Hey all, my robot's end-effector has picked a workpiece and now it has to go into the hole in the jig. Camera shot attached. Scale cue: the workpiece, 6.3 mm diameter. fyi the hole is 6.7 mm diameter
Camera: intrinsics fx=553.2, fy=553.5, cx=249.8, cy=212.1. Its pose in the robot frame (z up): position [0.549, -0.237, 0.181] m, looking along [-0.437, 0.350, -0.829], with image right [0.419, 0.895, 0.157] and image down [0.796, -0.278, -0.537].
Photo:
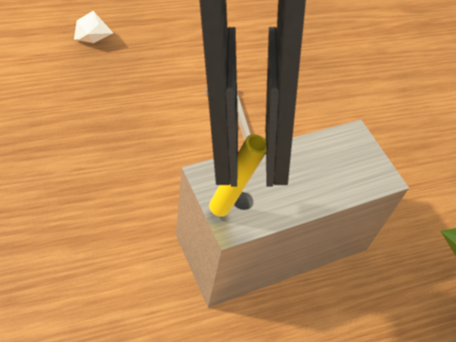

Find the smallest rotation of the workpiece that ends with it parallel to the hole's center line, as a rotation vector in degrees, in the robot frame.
[10, -5, 0]
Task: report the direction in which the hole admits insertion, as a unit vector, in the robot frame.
[0.00, 0.00, -1.00]
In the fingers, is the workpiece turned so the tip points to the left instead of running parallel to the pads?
Yes
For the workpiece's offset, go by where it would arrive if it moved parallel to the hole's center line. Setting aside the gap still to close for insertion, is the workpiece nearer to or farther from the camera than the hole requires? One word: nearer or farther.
nearer
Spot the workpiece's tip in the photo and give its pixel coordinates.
(219, 207)
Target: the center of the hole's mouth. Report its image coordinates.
(243, 200)
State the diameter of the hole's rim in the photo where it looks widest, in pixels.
22 px
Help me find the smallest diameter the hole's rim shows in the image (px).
18 px
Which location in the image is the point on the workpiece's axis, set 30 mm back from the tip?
(255, 146)
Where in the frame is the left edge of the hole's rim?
(232, 197)
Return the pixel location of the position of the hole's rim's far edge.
(245, 191)
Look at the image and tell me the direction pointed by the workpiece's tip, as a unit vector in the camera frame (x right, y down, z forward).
[-0.35, 0.51, 0.79]
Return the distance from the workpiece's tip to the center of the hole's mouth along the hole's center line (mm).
2.5 mm
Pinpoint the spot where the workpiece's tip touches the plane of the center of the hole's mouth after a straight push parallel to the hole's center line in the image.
(218, 211)
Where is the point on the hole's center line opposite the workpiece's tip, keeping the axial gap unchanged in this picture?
(244, 195)
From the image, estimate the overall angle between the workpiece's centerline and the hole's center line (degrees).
12°
